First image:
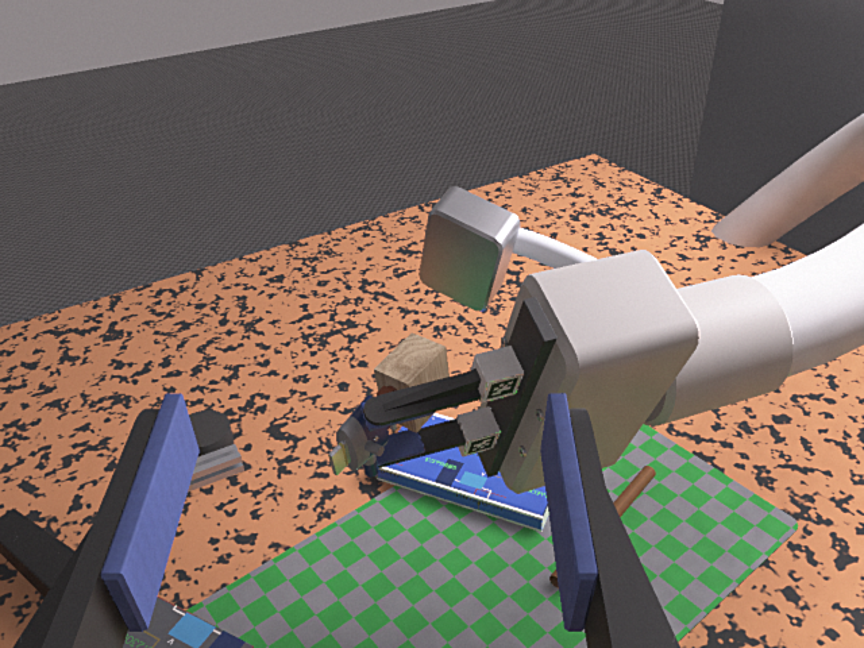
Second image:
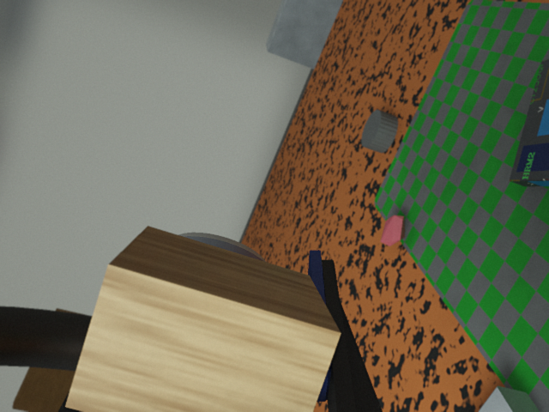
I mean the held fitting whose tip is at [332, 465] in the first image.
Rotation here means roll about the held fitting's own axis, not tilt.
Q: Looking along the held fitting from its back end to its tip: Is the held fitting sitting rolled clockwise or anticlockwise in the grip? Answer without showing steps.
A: clockwise

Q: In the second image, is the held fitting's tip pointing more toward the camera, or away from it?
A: away
